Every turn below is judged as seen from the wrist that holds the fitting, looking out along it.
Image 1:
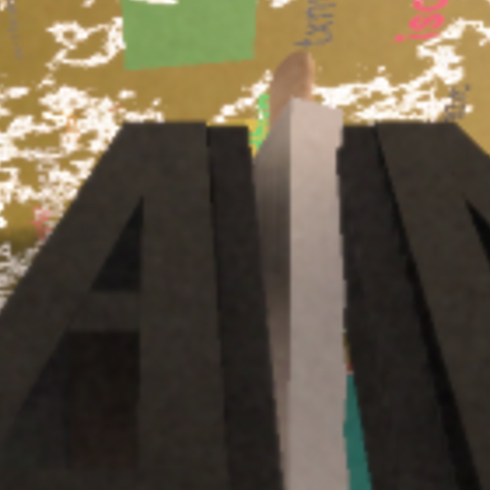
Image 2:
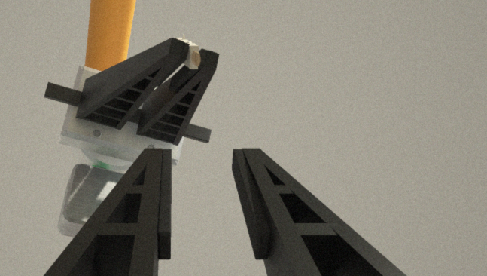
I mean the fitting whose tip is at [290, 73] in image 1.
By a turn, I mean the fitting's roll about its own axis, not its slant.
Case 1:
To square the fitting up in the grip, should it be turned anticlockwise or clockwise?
anticlockwise

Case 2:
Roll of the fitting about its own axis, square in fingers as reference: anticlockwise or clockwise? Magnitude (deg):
clockwise, 18.3°
